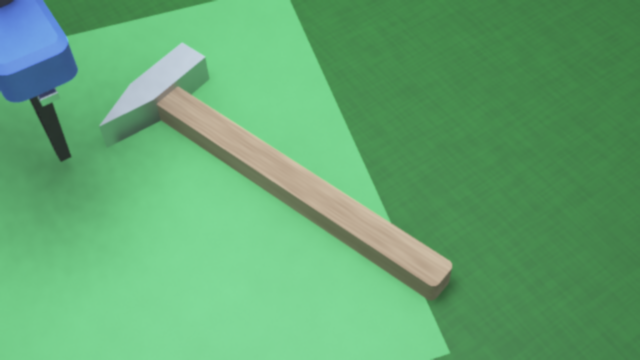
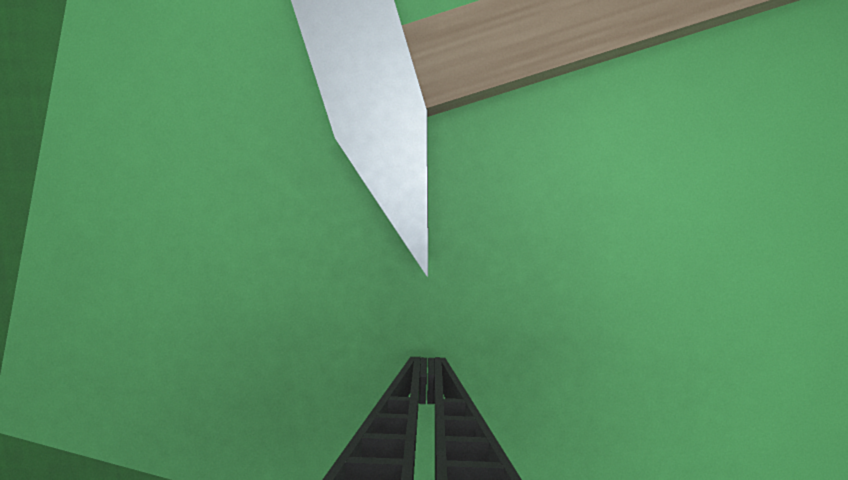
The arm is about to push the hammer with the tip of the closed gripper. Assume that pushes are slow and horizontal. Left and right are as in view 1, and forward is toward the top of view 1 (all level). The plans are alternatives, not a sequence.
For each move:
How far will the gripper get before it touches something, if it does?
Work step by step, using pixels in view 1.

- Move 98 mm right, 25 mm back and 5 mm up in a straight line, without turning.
Path of the gripper's tip: (63, 154) to (195, 176)
Height above the table: 14 mm to 19 mm
Nothing is in the way.
Answer: All the way

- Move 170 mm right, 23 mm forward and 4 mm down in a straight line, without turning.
Path of the gripper's tip: (63, 154) to (300, 129)
Height above the table: 14 mm to 10 mm
After 93 mm, a finger hits the hammer at (192, 127).
Answer: About 93 mm

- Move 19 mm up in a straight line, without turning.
Path of the gripper's tip: (63, 154) to (56, 138)
Height above the table: 14 mm to 34 mm
Nothing is in the way.
Answer: All the way
